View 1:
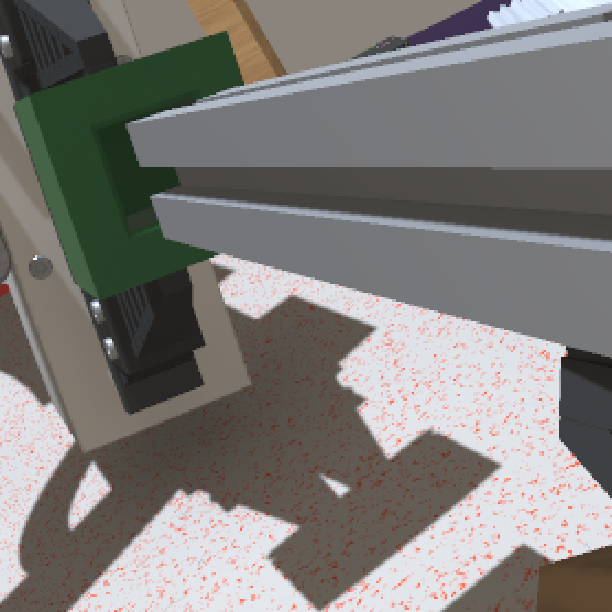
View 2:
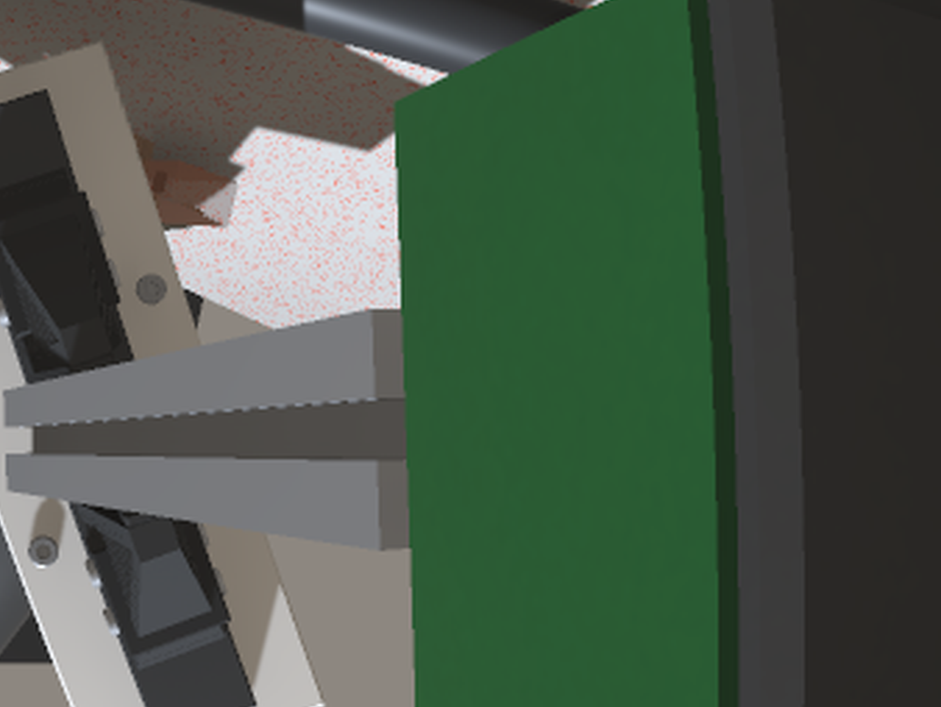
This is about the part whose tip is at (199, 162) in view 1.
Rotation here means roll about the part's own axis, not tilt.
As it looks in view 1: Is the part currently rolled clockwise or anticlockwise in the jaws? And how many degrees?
anticlockwise, 18 deg
